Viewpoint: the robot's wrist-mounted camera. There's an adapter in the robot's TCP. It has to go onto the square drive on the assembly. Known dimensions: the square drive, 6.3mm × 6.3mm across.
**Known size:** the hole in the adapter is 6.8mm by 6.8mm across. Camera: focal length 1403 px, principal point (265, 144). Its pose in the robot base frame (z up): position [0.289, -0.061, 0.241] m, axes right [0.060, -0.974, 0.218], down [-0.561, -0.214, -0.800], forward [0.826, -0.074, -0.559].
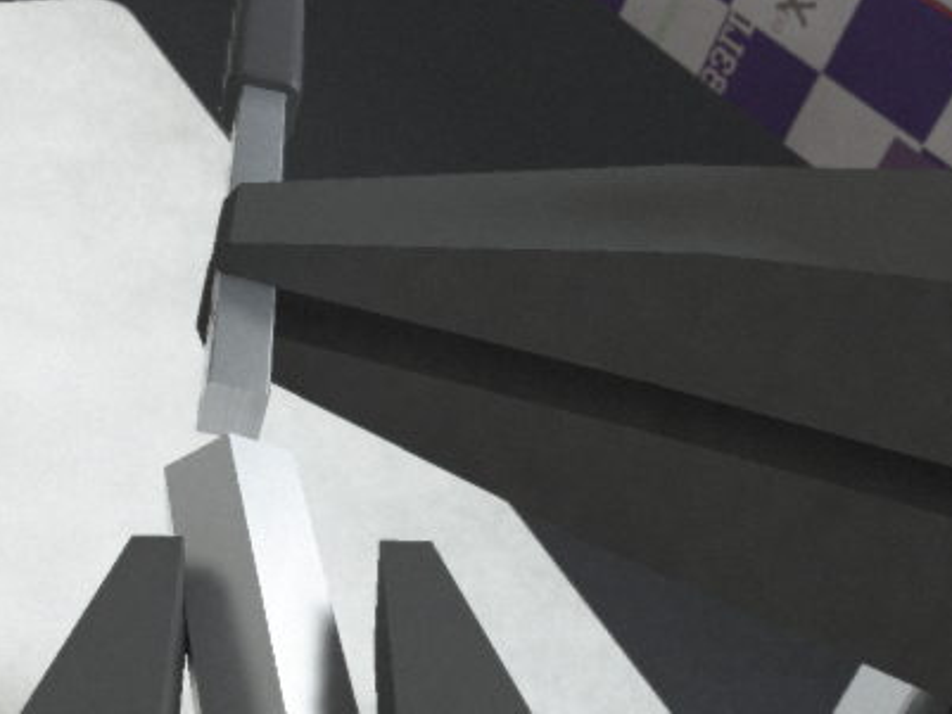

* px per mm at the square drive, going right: 10.2

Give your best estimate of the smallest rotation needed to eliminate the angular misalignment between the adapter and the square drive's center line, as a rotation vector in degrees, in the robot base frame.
[-1, 3, -13]

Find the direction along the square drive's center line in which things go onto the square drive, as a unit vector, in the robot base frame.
[0.99, 0.00, -0.11]
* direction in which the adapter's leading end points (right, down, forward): [-0.17, -0.54, 0.82]

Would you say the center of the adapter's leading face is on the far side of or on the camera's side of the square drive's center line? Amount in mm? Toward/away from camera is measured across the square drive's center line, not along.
camera's side, 1.3 mm

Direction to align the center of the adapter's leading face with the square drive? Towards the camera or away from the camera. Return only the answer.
away
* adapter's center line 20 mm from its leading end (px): (265, 672)
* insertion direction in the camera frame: [0.04, -0.47, 0.88]

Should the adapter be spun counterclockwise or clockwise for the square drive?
Clockwise
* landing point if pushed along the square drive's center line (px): (235, 402)

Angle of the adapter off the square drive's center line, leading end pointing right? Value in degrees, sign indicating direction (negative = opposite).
-12.2

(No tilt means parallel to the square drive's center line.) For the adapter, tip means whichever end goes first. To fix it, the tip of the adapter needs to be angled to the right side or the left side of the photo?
It needs to be angled to the right side.
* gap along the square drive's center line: 11.6 mm

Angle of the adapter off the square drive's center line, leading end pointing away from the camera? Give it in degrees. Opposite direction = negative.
-4.6

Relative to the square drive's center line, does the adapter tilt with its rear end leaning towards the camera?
no
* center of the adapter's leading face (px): (228, 483)
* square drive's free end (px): (232, 412)
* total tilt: 13.1°
